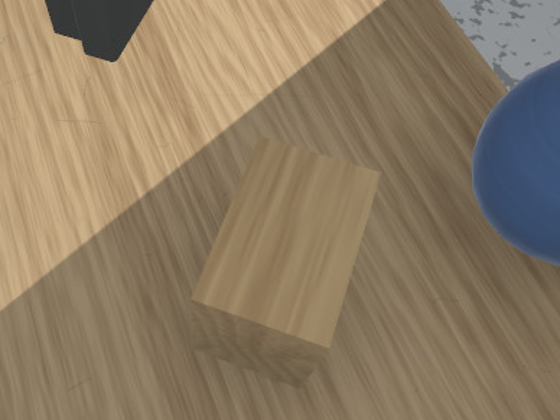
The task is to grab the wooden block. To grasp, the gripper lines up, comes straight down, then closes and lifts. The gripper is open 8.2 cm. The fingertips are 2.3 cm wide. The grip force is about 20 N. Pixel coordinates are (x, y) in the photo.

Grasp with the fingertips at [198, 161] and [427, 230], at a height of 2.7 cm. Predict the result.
It's held firmly, and lifts cleanly.
